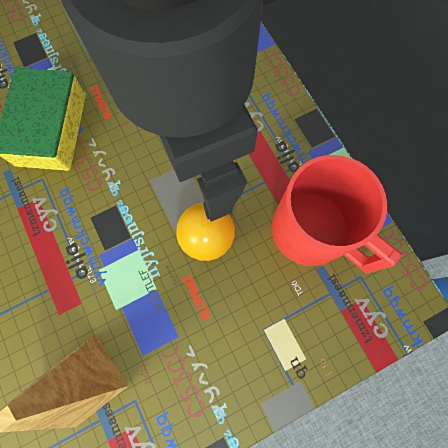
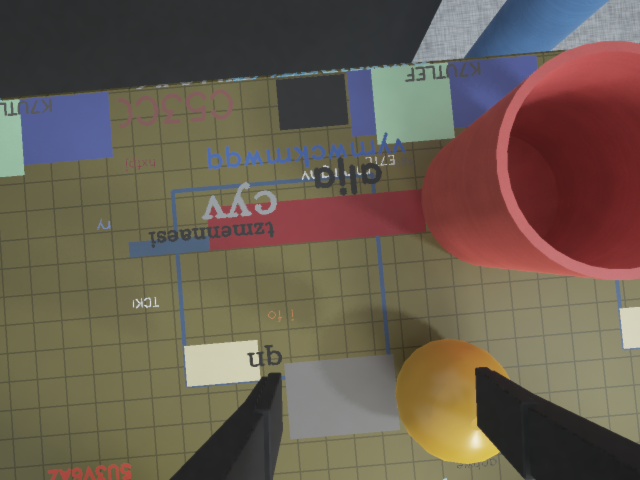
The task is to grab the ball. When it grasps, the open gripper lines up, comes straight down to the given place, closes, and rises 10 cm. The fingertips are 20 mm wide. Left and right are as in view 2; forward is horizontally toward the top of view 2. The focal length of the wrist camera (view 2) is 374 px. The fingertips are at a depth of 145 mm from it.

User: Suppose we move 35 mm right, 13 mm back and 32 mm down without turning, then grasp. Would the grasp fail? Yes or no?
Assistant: No

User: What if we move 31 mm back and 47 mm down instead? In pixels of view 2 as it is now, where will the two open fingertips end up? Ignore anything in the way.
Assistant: [291, 424] and [438, 421]

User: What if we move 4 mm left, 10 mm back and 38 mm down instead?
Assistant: [281, 391] and [434, 387]

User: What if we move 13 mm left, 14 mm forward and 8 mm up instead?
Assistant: [244, 371] and [447, 366]

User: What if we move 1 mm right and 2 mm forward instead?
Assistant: [286, 397] and [479, 392]
